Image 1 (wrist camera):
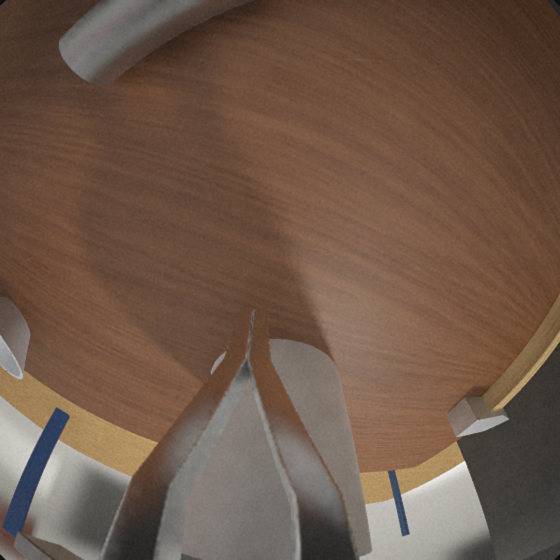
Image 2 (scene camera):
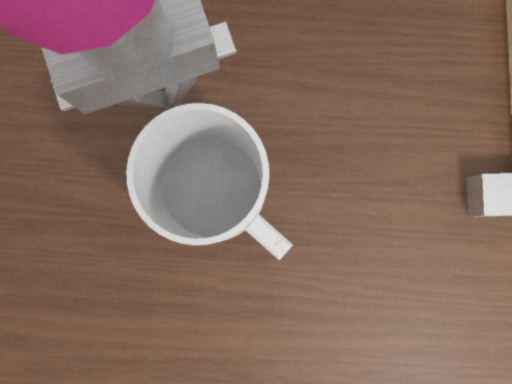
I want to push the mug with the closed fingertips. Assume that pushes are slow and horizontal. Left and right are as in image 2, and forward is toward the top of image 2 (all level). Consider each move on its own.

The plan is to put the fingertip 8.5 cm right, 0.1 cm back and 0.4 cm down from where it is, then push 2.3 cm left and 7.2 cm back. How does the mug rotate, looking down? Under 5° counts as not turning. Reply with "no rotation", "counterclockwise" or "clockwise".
clockwise

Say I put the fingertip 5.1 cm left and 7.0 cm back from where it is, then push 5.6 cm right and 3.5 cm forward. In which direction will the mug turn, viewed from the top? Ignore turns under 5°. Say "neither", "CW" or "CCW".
CW

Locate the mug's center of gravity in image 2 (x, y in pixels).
(213, 188)

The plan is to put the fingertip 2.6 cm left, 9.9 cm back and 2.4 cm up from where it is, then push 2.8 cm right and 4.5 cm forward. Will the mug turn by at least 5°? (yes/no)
yes

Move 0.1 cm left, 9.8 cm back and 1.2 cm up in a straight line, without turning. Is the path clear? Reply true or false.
false
